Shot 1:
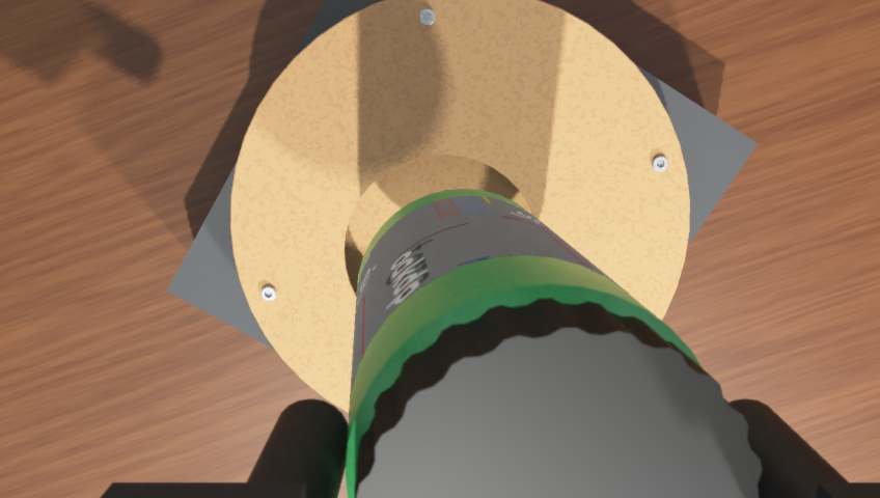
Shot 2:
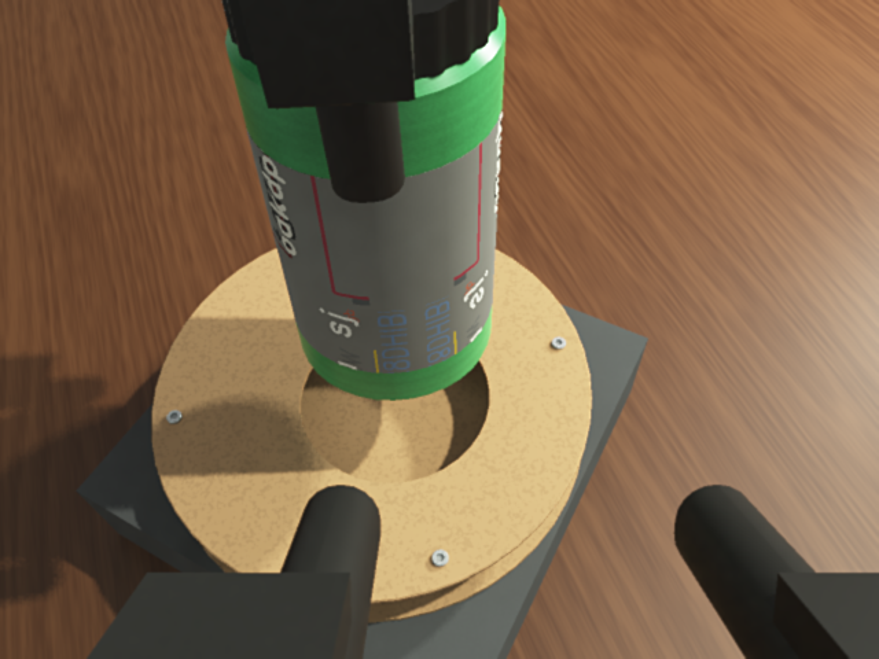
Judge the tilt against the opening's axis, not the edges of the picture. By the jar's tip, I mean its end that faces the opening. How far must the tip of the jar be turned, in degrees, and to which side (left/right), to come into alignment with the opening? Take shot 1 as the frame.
4 degrees, right
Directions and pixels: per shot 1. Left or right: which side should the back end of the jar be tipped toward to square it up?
Left
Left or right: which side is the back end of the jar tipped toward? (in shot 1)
Right
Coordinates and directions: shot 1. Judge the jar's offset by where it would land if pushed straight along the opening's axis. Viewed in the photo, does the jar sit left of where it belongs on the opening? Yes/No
No
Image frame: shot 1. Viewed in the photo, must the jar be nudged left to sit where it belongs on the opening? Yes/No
Yes
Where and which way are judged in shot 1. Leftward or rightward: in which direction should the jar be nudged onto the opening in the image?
Leftward
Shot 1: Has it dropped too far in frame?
Yes
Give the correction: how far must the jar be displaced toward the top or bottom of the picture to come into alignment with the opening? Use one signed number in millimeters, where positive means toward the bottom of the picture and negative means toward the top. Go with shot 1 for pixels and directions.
-3 mm
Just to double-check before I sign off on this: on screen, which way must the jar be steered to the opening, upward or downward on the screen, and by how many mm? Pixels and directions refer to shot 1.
Upward, 3 mm
